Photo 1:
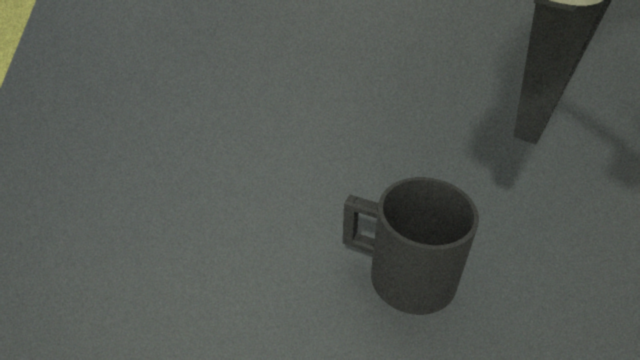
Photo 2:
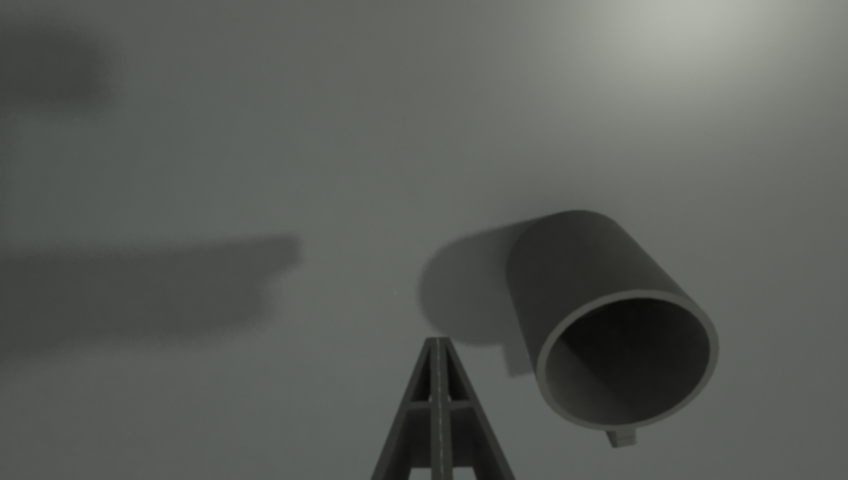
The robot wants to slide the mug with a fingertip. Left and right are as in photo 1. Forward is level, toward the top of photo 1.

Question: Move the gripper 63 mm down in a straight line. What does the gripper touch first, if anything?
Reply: Nothing
